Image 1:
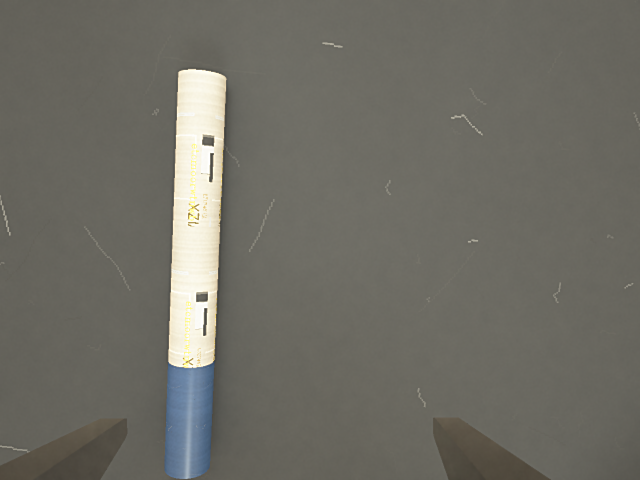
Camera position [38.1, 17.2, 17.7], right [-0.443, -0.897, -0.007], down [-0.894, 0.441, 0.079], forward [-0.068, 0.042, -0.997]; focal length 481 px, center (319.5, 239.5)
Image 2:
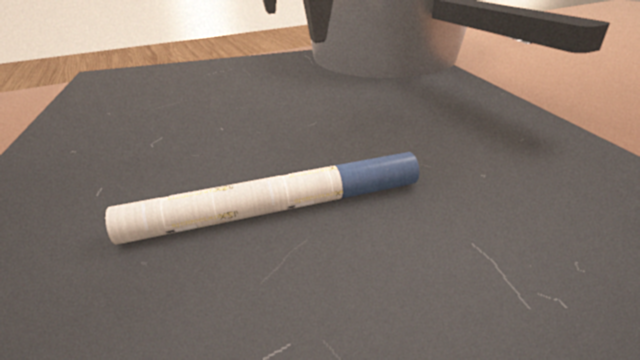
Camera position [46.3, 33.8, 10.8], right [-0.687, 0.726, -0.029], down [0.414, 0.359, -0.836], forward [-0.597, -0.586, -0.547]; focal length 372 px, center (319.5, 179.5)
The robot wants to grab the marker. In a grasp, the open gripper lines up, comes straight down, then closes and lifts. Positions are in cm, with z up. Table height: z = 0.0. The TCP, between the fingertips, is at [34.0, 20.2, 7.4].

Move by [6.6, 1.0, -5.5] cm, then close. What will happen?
The fingers miss it, and close on air.
